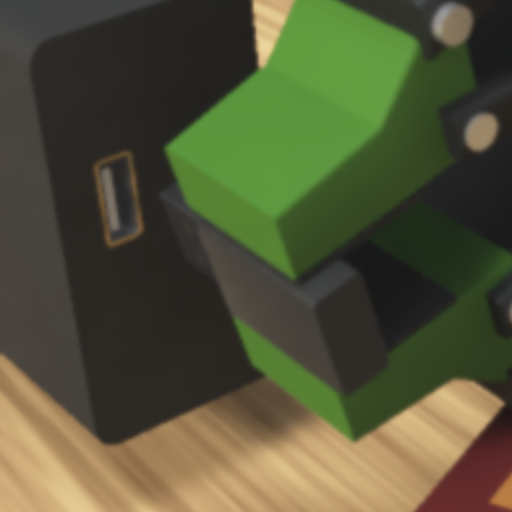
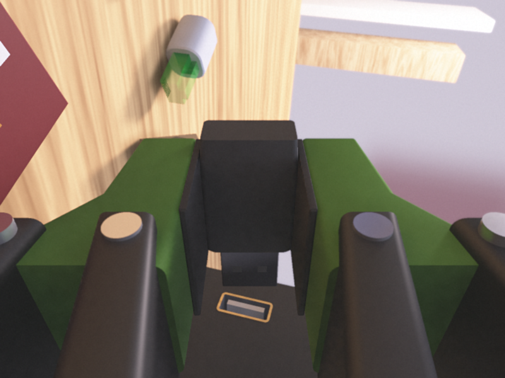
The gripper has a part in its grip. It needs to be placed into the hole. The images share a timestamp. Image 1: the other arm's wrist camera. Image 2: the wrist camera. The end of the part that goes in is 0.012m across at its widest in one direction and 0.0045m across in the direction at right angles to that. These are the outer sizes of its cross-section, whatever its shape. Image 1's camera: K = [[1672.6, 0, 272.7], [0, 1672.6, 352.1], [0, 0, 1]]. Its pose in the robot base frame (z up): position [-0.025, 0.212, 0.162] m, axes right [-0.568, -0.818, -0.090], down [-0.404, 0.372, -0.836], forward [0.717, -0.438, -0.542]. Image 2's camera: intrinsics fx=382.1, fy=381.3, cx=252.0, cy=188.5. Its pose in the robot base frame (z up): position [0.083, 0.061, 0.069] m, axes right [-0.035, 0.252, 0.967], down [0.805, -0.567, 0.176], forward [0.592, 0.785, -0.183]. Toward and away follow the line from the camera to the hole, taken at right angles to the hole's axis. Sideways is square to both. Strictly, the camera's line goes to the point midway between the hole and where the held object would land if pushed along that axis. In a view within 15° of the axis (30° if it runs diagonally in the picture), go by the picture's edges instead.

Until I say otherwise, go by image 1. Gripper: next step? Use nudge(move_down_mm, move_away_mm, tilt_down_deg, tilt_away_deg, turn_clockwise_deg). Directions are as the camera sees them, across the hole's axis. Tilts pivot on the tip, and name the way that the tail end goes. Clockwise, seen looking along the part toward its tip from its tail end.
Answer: nudge(2.9, -0.5, -1, -2, 15)
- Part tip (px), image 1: (185, 218)
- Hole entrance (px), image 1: (118, 199)
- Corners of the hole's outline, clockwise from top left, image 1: (97, 165), (127, 154), (139, 231), (110, 243)
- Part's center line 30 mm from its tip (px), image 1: (317, 311)
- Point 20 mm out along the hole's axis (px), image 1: (195, 250)
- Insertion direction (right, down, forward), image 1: [-0.57, -0.40, 0.72]
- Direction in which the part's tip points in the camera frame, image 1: [-0.57, -0.43, 0.70]
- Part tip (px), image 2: (249, 279)
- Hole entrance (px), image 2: (244, 306)
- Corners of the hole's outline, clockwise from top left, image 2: (224, 293), (270, 304), (266, 320), (218, 308)
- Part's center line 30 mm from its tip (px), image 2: (249, 165)
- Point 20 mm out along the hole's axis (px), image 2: (246, 250)
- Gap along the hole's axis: 13.9 mm
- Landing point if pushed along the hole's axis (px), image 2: (248, 316)
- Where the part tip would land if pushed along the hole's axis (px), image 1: (133, 183)
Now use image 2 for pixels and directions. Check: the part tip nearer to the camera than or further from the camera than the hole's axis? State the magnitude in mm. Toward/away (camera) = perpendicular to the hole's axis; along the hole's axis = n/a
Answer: Nearer, 2.8 mm
